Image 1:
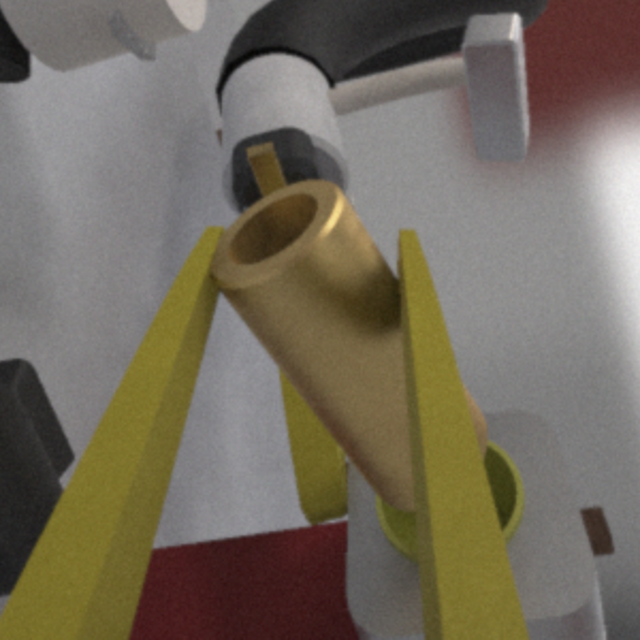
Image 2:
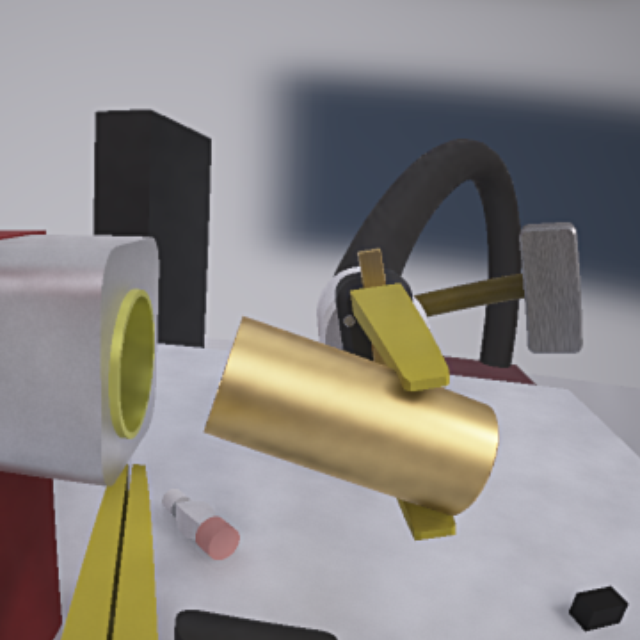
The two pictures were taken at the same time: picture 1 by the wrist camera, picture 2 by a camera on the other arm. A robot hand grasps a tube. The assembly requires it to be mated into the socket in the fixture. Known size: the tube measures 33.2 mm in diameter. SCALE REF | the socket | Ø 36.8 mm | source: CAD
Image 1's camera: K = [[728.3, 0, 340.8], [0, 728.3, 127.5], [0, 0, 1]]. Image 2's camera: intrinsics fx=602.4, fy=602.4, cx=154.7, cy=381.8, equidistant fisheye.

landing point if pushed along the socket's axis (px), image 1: [442, 507]
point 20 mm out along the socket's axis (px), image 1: [434, 439]
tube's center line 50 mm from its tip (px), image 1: [330, 310]
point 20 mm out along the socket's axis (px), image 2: [212, 370]
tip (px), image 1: [426, 447]
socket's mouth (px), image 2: [138, 364]
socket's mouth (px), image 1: [447, 491]
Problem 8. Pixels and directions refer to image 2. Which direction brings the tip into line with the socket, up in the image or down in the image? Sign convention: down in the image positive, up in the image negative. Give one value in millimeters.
-0.7
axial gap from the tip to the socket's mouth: 22.5 mm
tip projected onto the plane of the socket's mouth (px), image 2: [142, 367]
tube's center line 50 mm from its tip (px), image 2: [392, 433]
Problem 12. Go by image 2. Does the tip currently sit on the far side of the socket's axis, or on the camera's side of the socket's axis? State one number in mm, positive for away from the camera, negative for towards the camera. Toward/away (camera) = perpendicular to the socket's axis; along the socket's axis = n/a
4.7
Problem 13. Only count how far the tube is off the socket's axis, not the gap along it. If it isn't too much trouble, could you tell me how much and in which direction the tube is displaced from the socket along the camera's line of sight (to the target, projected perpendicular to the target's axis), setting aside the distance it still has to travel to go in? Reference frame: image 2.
4.7 mm away from the camera
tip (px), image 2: [223, 374]
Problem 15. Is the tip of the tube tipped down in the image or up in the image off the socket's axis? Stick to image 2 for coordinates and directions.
up
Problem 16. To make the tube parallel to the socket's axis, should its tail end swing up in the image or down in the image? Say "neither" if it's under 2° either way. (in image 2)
up
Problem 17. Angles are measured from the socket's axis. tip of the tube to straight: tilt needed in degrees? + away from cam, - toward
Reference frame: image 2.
+6°
